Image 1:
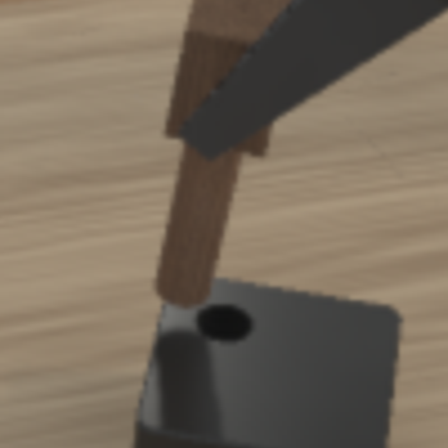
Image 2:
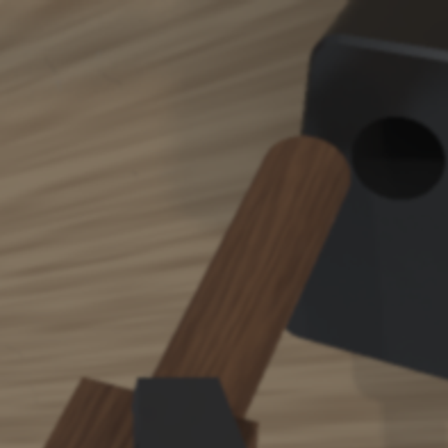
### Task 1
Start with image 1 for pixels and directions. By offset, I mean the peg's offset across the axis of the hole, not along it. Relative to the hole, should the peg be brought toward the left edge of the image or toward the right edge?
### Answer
It should be brought toward the right edge.
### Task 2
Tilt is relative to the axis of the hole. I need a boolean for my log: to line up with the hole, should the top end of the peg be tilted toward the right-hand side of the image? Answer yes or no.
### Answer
no
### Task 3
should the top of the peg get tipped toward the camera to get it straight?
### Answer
no
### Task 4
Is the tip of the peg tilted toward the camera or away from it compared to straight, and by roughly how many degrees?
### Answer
Away from the camera, 5°
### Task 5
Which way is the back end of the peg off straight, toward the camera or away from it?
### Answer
Toward the camera, by 5°.
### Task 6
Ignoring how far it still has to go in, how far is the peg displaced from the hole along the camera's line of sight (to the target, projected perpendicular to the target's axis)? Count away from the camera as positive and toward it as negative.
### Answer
+1.0 mm
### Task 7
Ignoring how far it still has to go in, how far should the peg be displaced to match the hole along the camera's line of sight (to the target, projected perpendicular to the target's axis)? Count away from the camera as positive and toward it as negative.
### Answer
-1.0 mm
